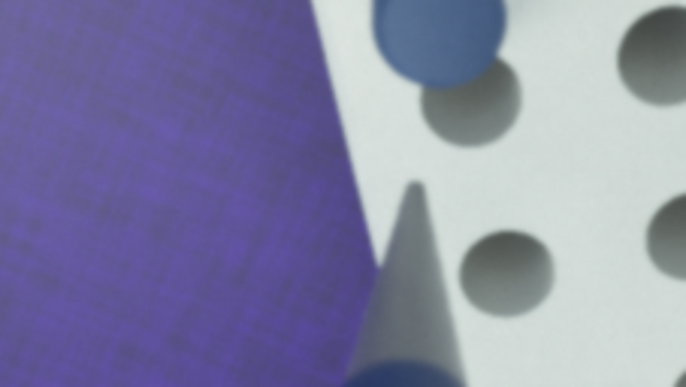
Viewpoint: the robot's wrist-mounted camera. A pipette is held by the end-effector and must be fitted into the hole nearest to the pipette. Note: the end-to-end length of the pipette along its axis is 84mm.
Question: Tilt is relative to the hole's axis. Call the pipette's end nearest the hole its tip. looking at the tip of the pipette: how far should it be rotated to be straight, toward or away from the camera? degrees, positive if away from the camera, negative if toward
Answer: -3.9°

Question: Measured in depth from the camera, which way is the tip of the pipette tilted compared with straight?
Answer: Away from the camera

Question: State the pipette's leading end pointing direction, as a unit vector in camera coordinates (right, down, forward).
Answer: [0.04, -0.51, 0.86]

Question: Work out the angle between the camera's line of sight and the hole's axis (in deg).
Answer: 21.5

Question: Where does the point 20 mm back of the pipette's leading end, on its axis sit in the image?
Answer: (411, 272)

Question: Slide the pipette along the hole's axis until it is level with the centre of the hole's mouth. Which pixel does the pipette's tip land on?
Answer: (412, 101)

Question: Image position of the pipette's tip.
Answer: (415, 189)

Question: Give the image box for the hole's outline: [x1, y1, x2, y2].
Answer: [419, 48, 523, 148]

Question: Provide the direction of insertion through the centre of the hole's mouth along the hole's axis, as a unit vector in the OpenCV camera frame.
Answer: [0.01, -0.57, 0.82]

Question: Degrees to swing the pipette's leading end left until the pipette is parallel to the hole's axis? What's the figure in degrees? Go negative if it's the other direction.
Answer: 1.4

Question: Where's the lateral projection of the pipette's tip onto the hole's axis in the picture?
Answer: (480, 187)

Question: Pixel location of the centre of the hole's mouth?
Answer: (471, 99)
